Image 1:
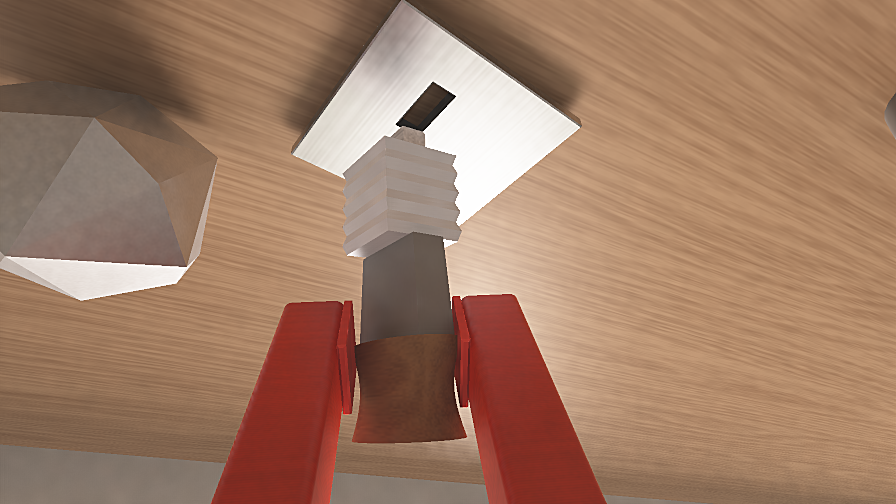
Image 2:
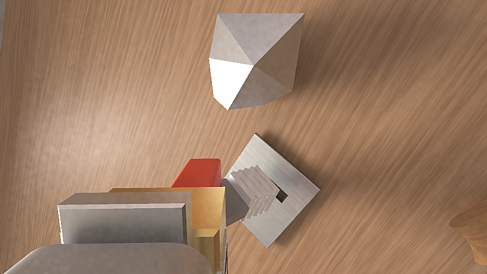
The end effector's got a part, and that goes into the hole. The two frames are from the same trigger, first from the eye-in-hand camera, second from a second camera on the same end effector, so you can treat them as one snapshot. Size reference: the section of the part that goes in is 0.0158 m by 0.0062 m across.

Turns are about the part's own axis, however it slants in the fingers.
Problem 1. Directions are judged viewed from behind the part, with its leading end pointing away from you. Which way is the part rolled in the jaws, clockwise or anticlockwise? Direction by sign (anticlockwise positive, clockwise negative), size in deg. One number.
-31

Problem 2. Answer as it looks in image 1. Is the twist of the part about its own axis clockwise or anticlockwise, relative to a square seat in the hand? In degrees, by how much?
Clockwise, 31°

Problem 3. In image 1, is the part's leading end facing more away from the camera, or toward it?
Away

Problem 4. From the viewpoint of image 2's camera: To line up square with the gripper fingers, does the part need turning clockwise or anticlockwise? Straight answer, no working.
Anticlockwise

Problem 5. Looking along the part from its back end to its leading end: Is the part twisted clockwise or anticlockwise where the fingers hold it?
Clockwise
